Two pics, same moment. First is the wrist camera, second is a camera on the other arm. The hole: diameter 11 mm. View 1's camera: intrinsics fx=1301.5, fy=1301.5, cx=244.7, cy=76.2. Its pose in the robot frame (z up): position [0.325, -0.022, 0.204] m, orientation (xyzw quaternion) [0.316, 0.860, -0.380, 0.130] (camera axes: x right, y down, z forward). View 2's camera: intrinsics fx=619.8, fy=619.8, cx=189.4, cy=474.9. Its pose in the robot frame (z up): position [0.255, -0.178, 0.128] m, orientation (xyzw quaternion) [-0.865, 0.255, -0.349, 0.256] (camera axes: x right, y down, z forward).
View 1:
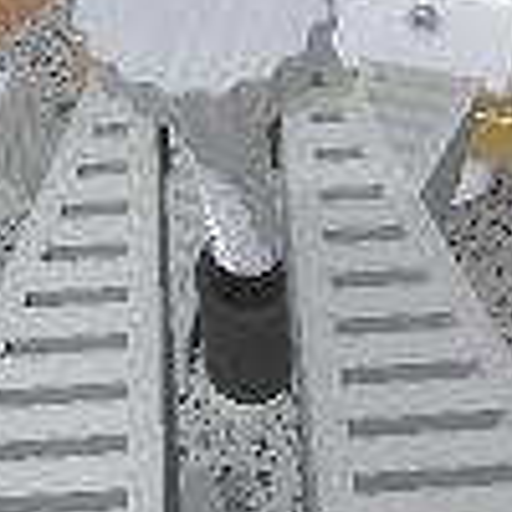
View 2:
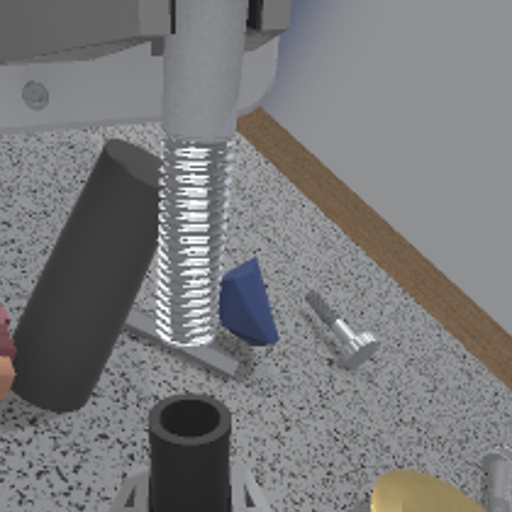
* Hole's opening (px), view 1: [248, 273]
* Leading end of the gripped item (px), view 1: [249, 240]
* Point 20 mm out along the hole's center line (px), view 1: [246, 211]
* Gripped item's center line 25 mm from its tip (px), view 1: [232, 151]
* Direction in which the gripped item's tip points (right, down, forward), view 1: [0.08, 0.51, 0.86]
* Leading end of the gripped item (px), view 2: [185, 335]
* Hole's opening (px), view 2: [189, 417]
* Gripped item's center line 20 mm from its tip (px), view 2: [193, 209]
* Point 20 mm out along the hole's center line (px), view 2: [189, 316]
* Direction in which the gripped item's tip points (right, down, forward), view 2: [-0.06, 0.74, 0.66]
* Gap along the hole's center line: 15 mm
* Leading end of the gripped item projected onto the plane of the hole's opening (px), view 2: [186, 411]
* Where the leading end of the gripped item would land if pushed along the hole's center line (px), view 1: [250, 286]

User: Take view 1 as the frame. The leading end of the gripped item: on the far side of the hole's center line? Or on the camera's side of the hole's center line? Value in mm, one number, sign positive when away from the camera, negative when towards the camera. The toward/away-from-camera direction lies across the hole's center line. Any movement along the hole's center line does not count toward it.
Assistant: -2

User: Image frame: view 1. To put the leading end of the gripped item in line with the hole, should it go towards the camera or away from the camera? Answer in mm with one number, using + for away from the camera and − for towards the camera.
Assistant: 2

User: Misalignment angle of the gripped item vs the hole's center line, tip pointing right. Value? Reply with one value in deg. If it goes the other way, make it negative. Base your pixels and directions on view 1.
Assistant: 4

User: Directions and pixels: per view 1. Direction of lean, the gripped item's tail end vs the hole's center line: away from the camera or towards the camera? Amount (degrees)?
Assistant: 0°

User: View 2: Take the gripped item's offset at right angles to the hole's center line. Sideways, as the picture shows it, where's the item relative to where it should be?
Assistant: Too far left

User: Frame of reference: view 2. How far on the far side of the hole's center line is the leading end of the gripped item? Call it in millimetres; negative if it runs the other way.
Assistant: 2
